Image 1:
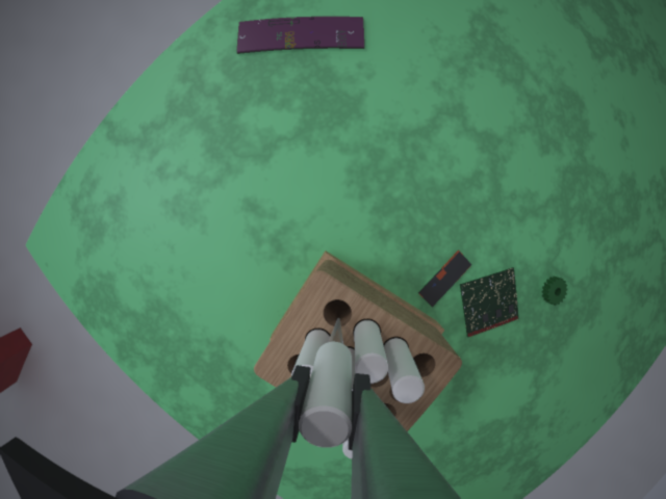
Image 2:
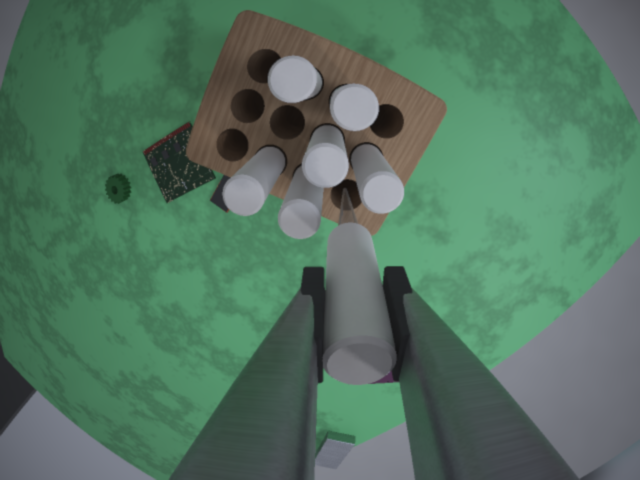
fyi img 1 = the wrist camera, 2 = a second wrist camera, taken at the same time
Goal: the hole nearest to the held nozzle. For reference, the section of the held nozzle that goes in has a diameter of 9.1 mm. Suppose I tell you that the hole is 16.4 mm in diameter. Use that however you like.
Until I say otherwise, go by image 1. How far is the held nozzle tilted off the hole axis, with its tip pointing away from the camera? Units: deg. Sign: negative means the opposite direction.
-0.1
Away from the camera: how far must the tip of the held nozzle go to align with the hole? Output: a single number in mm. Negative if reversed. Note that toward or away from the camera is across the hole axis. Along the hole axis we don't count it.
-3.2
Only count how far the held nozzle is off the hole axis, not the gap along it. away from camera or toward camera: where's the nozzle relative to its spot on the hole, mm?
away from camera, 3.2 mm
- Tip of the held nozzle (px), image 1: (338, 319)
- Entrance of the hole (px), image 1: (337, 313)
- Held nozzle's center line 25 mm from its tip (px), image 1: (336, 334)
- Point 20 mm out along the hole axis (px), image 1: (335, 323)
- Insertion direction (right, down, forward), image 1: [0.04, -0.10, 0.99]
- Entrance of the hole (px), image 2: (347, 195)
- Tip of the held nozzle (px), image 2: (344, 189)
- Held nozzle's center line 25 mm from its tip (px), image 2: (346, 208)
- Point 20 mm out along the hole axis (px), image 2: (349, 210)
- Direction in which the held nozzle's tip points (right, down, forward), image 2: [0.02, -0.47, 0.88]
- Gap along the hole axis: 1.6 mm
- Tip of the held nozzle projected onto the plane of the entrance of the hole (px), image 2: (344, 188)
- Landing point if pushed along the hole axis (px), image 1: (338, 318)
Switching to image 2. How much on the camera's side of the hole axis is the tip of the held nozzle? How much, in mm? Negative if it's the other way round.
3.4
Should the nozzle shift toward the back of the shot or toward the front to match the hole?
Toward the back
